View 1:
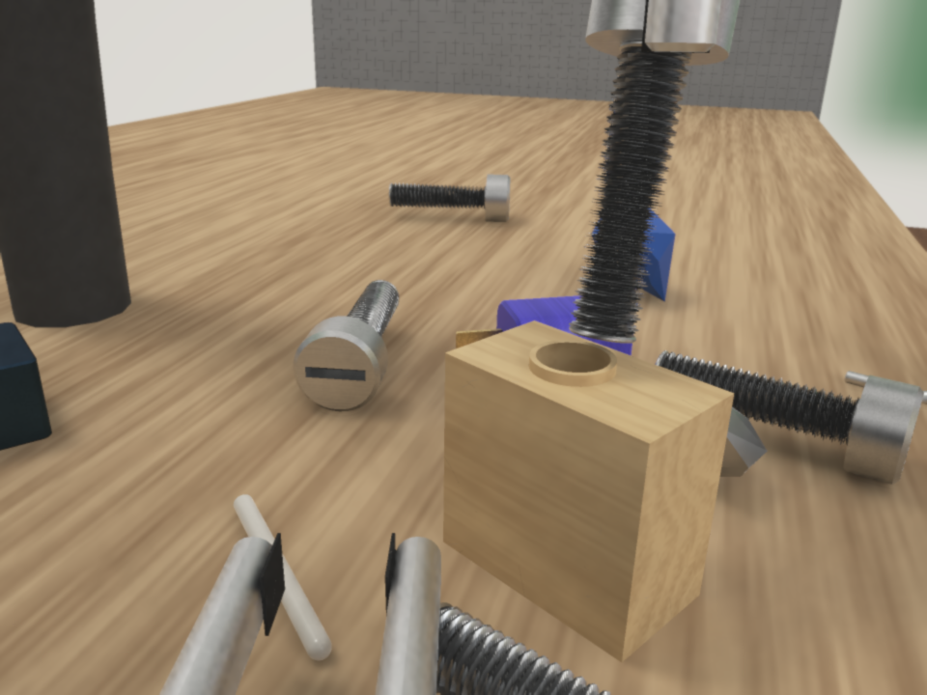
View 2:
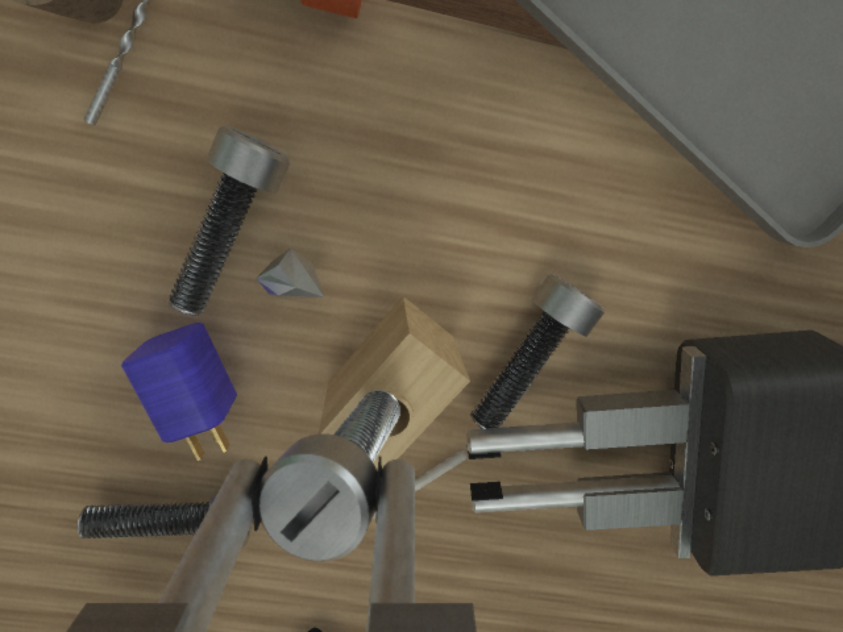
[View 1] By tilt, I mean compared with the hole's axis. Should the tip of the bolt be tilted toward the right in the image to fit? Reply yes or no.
yes

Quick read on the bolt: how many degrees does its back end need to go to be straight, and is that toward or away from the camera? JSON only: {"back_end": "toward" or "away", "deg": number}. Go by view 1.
{"back_end": "toward", "deg": 14}

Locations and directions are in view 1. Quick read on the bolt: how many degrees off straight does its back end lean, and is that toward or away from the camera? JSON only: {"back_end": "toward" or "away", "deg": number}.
{"back_end": "away", "deg": 14}

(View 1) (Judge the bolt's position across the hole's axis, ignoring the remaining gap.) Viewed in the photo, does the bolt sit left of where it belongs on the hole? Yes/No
No

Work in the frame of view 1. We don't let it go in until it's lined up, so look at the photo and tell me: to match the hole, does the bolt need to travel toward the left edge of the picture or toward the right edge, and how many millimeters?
Toward the left edge, 6.1 mm

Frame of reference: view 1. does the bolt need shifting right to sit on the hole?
no

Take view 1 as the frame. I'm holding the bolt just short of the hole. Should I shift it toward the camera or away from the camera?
I should shift it toward the camera.
